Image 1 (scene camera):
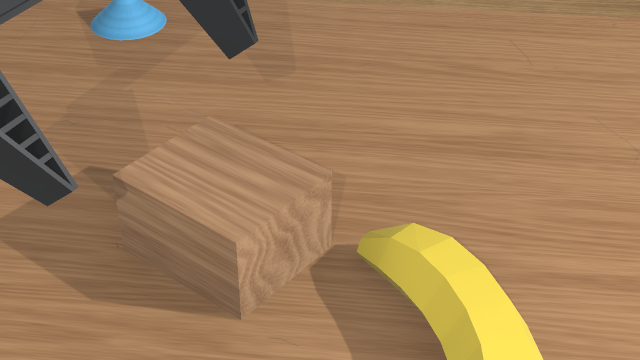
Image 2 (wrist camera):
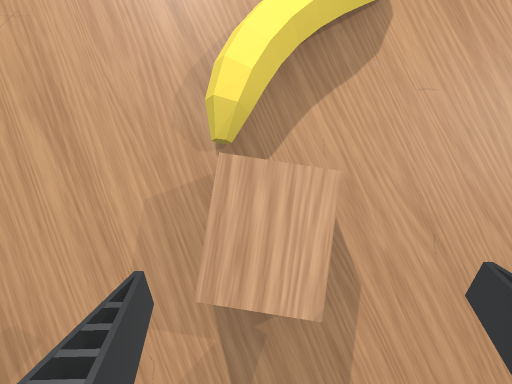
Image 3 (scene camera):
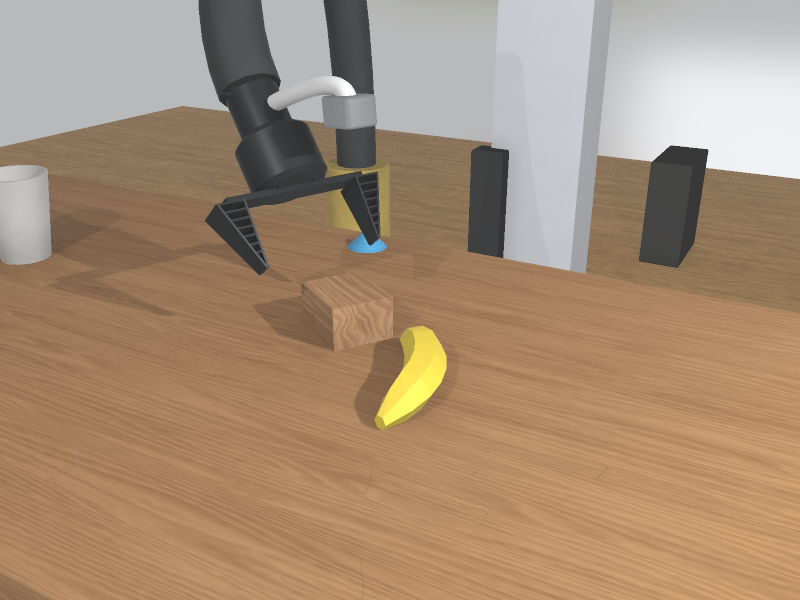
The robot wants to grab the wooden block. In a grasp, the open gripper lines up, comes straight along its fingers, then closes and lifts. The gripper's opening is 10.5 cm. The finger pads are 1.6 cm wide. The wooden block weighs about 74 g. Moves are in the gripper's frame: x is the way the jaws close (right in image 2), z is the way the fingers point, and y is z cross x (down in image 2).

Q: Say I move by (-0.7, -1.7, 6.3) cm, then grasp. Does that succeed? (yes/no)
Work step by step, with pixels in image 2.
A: Open fingertips: (162, 153) and (389, 147)
Their height above the table: 2.7 cm
Way in: clear.
The fingers overlap it by 1.9 cm from their tips.
Width at the pads: 5.5 cm
Once gripped, the pads press on it about 10° from head-on.
Weight: about 74 g
Center of mass: (267, 233)
The pads can hold that.
Answer: yes

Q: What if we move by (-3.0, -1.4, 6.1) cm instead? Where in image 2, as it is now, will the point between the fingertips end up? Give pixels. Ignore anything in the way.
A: (228, 157)
